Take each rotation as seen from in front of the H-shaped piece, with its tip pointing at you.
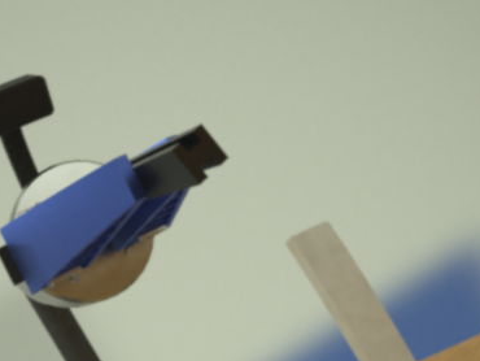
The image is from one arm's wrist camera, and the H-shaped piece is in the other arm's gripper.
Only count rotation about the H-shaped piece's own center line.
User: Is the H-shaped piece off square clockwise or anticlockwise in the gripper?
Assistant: anticlockwise
